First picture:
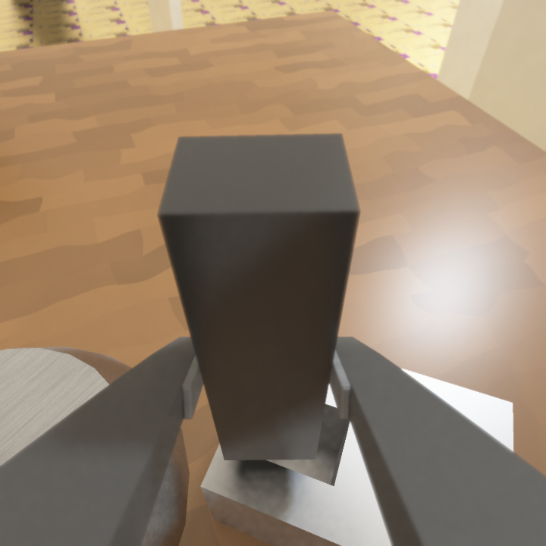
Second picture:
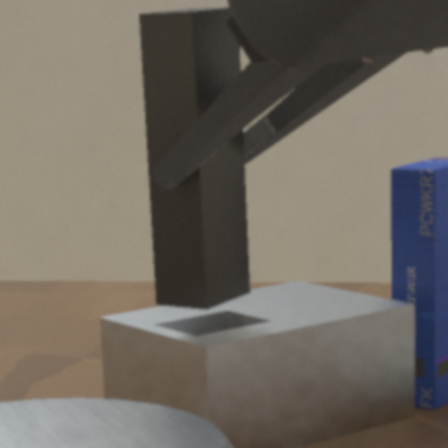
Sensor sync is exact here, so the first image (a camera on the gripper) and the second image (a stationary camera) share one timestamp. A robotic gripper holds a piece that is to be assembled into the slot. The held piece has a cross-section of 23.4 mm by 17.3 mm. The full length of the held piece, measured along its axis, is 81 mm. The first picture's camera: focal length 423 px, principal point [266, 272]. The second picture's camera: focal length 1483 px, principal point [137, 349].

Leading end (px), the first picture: [269, 426]
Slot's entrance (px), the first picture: [296, 430]
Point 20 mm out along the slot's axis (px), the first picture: [300, 399]
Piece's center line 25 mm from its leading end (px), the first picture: [267, 381]
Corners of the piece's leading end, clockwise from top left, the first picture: [228, 397], [310, 396], [315, 459], [224, 460]
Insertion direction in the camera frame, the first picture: [0.00, 0.68, 0.74]
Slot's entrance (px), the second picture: [212, 322]
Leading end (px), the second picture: [203, 299]
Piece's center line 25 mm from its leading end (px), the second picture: [199, 213]
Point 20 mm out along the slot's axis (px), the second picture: [209, 255]
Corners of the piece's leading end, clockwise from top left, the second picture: [155, 305], [200, 288], [250, 292], [206, 310]
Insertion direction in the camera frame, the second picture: [0.05, 0.97, 0.23]
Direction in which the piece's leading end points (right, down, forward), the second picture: [0.06, 0.97, 0.25]
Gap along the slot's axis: 8.9 mm
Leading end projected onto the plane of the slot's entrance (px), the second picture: [204, 329]
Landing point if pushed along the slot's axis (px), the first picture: [269, 439]
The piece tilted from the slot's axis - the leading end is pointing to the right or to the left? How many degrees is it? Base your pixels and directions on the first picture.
1 deg right
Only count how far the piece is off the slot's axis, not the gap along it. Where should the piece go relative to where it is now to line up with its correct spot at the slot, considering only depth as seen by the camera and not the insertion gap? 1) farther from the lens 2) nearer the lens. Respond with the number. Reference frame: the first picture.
1
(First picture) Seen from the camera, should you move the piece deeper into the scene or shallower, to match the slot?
Deeper
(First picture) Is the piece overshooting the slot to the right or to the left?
left
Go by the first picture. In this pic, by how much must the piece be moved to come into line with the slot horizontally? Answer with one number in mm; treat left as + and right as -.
-7.6 mm
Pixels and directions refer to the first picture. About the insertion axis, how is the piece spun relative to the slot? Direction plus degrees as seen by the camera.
CCW 21°
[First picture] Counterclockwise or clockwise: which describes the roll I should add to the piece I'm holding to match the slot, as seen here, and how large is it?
Clockwise, 21°.
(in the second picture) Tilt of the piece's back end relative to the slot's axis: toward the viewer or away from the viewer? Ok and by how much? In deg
1 deg toward
